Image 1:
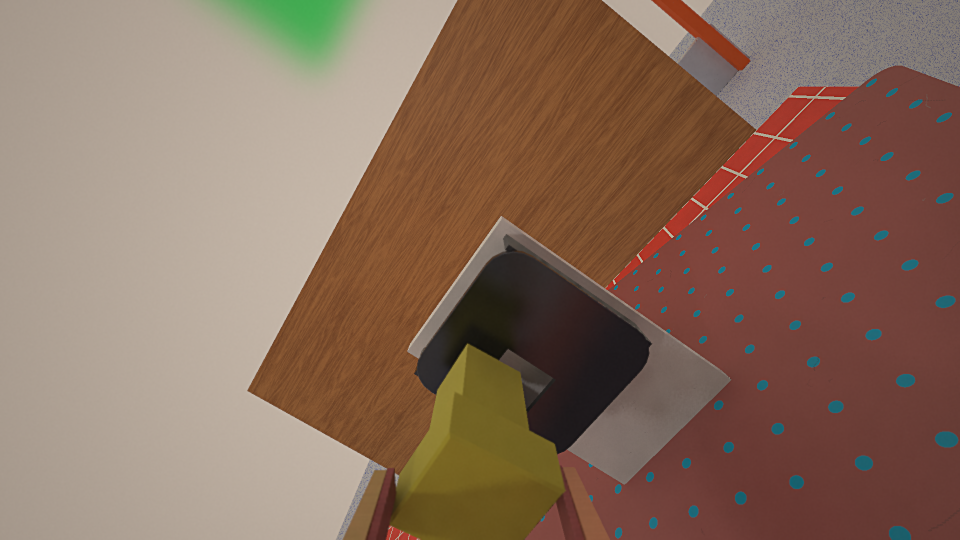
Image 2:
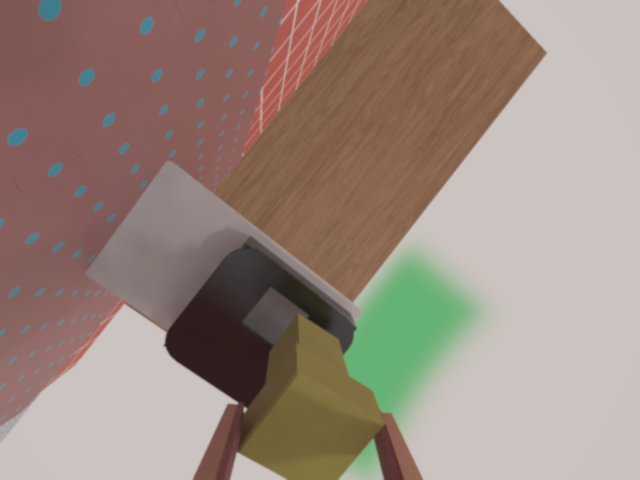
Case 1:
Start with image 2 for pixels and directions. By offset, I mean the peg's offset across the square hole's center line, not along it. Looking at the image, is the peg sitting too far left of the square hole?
No

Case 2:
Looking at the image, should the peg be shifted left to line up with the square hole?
Yes

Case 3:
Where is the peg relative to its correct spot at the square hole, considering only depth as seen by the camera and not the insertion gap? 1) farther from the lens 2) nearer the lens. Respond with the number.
1

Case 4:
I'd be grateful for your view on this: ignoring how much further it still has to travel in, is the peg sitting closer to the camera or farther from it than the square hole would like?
farther

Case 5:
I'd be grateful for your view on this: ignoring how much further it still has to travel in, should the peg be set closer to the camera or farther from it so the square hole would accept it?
closer

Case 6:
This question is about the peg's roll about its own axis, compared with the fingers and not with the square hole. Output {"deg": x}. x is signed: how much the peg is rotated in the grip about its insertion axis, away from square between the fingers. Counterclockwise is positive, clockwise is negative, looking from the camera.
{"deg": -31}

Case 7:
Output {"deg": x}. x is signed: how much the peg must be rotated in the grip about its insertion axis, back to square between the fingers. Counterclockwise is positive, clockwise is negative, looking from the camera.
{"deg": 31}

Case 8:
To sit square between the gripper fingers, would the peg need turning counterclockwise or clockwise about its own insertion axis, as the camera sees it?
Counterclockwise

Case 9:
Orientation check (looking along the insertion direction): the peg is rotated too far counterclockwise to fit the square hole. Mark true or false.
True

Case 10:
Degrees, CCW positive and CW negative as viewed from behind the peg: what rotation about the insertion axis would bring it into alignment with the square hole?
-4°

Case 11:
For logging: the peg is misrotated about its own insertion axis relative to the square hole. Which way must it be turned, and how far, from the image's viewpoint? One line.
clockwise 4 degrees
